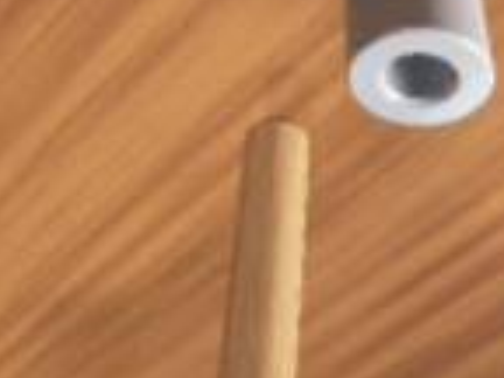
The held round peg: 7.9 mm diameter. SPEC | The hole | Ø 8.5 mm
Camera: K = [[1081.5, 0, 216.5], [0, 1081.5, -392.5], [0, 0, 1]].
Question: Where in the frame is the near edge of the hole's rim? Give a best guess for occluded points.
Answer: (419, 56)
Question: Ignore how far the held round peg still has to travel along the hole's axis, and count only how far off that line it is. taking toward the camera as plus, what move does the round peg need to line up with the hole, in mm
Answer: +8 mm
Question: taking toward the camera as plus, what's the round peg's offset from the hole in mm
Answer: -8 mm
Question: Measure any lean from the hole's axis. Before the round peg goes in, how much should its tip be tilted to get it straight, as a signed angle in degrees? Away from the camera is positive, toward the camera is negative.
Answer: +3°
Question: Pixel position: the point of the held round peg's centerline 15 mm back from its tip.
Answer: (266, 253)
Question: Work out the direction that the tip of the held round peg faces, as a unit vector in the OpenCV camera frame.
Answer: [0.13, -0.53, 0.84]
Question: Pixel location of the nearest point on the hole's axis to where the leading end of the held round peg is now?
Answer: (420, 89)
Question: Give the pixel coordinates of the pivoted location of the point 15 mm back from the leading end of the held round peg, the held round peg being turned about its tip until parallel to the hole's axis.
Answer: (273, 250)
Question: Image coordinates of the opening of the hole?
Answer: (419, 80)
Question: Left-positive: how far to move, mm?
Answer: -17 mm
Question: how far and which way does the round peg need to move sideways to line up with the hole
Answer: 17 mm right
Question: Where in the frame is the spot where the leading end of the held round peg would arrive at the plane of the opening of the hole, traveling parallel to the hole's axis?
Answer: (278, 119)
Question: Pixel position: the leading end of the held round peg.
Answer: (277, 129)
